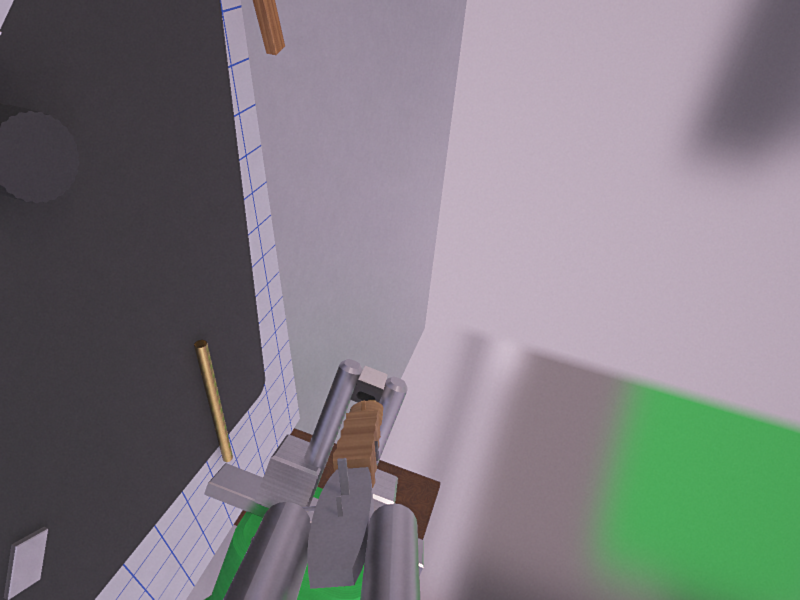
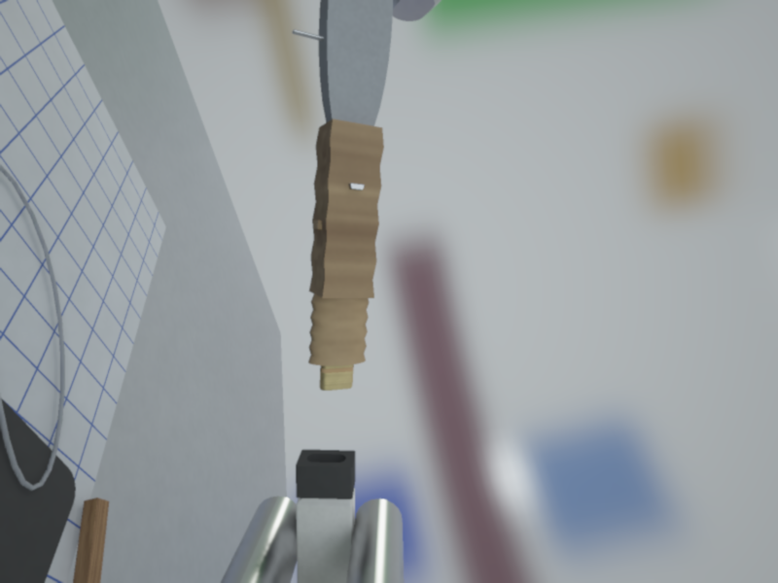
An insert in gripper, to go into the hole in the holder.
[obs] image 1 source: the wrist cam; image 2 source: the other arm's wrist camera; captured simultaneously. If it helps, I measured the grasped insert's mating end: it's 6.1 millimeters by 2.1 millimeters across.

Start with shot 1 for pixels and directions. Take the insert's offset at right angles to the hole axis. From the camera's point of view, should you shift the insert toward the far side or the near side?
The far side
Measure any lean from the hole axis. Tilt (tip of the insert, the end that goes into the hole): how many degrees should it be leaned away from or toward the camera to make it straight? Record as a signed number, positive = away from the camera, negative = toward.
-2.3°
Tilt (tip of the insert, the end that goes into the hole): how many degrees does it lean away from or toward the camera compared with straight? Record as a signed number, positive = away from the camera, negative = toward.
2.3°
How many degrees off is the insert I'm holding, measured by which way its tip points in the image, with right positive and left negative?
-2.7°
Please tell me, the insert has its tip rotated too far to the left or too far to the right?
Too far to the left.
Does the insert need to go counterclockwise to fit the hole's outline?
No
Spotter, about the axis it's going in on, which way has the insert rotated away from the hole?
Counterclockwise
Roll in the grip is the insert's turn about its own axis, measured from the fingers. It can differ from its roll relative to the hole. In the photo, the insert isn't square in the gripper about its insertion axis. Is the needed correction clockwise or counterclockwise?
Clockwise
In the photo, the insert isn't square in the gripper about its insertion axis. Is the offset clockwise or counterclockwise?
Counterclockwise
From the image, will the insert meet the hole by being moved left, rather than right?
Yes
